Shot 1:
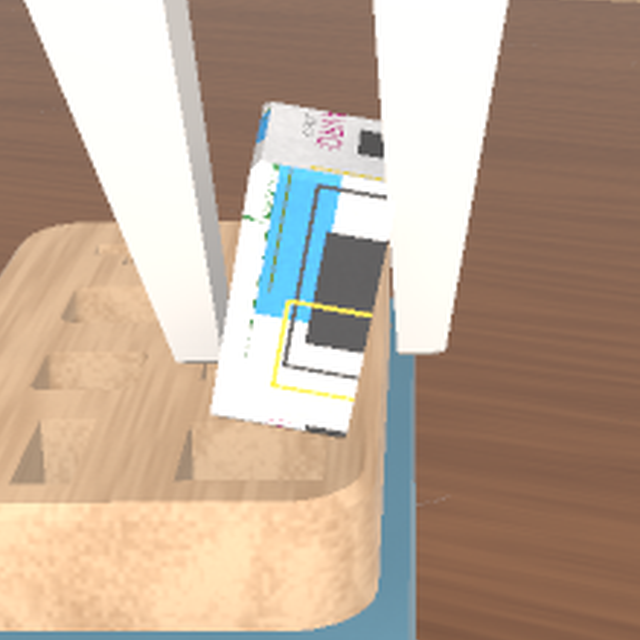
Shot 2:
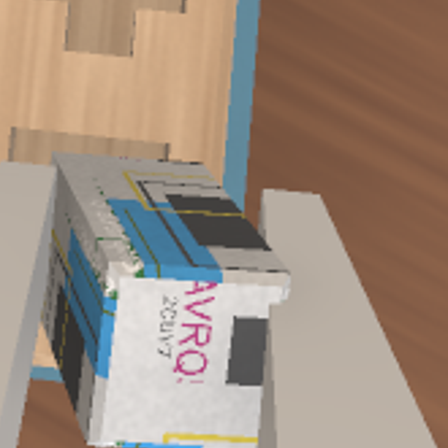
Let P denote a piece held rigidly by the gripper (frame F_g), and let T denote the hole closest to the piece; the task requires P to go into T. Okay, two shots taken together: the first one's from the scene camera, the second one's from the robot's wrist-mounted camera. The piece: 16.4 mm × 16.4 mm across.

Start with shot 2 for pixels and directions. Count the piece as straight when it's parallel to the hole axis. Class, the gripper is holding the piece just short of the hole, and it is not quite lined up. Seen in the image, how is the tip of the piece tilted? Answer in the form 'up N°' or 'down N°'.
up 14°

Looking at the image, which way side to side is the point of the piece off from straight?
Left

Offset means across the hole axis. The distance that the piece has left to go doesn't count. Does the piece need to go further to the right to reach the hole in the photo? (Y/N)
N

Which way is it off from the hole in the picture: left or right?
Right

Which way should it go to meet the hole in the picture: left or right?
Left

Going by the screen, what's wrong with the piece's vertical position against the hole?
It's low
